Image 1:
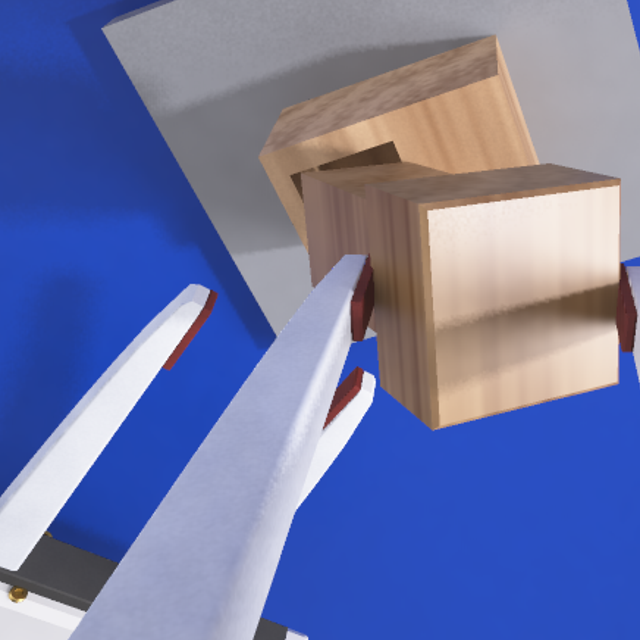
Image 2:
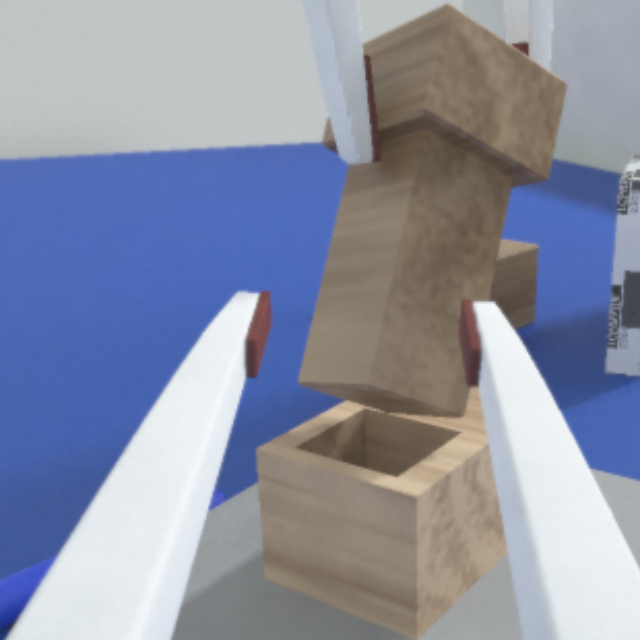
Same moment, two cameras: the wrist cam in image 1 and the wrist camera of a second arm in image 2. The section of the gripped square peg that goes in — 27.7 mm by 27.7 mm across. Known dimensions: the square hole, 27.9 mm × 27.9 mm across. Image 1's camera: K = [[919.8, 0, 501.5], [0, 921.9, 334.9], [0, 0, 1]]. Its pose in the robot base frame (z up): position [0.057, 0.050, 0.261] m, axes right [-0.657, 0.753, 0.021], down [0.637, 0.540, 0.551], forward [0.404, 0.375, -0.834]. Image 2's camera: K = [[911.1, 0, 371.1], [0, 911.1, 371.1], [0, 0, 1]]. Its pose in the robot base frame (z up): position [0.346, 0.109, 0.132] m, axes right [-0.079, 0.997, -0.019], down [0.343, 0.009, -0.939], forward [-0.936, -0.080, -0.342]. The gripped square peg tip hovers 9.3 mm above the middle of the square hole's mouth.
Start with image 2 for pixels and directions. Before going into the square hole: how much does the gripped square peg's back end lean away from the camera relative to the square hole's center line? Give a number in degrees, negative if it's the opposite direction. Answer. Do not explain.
29

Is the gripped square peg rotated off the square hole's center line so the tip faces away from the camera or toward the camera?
toward

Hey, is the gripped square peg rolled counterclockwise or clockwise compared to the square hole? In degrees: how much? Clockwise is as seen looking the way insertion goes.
clockwise, 21°

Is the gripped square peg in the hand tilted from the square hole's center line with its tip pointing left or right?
left

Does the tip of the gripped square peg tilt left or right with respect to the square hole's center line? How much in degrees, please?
left, 13°

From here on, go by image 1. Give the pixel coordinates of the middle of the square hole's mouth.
(363,206)

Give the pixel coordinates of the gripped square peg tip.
(359,222)

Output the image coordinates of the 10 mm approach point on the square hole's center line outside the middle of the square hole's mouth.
(358,224)

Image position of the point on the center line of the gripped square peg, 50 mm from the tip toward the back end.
(446,263)

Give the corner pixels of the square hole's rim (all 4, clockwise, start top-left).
(289,175), (392,140), (433,236), (335,267)

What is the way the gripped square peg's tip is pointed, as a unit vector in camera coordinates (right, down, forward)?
[-0.48, -0.27, 0.83]

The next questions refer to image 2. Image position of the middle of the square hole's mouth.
(379,439)

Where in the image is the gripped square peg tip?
(379,402)

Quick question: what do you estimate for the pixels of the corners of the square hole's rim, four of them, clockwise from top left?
(294,447), (364,408), (462,432), (397,477)

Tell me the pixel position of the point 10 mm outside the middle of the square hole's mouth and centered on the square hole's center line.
(378,399)

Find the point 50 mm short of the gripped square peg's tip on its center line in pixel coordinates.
(424,196)

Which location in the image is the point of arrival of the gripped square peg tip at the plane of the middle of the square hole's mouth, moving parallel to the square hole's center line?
(379,439)

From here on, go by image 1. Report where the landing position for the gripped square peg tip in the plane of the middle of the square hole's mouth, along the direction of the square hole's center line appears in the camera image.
(363,206)

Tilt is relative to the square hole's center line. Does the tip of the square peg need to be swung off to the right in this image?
Yes.

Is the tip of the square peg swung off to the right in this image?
No.
